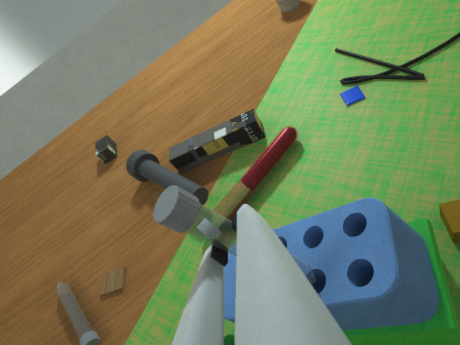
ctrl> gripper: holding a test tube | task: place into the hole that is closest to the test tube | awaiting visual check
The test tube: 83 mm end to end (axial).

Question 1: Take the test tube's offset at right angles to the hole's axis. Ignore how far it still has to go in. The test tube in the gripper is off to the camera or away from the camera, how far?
Away from the camera, 1 mm.

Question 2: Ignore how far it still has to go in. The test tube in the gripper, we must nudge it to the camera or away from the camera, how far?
To the camera, 1 mm.

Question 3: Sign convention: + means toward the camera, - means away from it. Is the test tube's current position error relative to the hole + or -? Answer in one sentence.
The error is -.

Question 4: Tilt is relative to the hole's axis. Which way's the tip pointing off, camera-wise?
Away from the camera.

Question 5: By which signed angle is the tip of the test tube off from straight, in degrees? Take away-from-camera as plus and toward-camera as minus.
+2°
